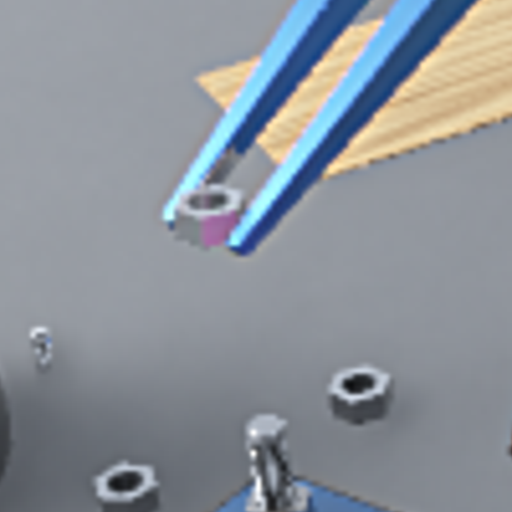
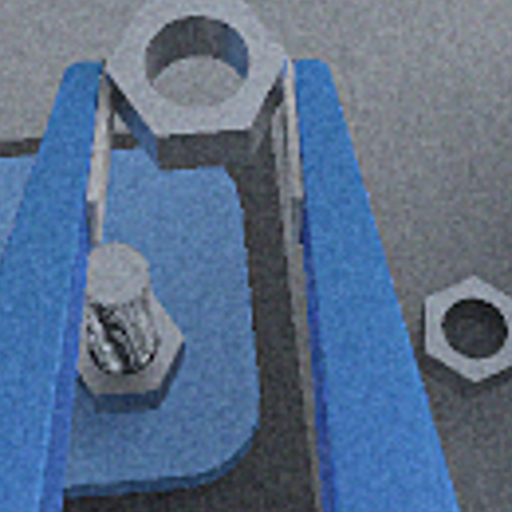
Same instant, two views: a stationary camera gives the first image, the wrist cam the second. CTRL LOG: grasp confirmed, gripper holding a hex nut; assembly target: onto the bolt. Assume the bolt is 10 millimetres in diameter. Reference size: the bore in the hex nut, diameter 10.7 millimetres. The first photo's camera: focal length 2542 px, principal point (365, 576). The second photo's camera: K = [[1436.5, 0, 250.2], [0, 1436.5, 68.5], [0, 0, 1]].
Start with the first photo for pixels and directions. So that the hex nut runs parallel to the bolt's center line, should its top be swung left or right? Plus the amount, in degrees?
left, 4°
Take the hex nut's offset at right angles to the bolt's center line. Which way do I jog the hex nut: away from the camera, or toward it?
toward
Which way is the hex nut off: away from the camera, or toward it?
away
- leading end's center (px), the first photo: (211, 231)
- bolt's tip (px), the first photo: (264, 424)
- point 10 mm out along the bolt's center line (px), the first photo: (258, 392)
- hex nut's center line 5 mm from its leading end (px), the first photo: (209, 213)
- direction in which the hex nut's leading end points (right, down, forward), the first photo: [0.06, 0.82, 0.57]
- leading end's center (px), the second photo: (198, 100)
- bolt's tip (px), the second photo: (113, 272)
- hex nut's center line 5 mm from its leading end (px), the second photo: (197, 78)
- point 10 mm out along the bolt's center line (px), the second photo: (108, 239)
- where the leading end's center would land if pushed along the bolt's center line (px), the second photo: (203, 302)
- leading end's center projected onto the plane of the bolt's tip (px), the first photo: (243, 401)
